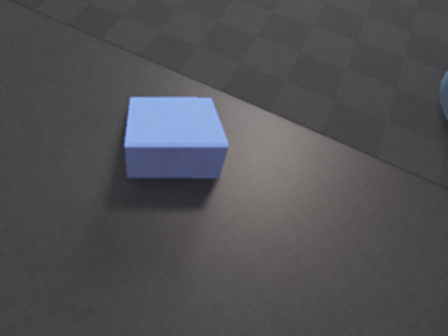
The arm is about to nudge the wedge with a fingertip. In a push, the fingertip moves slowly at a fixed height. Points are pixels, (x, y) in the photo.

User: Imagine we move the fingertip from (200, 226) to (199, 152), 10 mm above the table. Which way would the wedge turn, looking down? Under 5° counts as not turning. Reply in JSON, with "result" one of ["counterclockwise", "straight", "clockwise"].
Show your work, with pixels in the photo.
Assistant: In the photo, it goes mostly up.
The center of mass is at (173, 136).
The push's line passes right of the center of mass.
Pushing up, right of the center of mass, turns it counterclockwise.
Answer: {"result": "counterclockwise"}
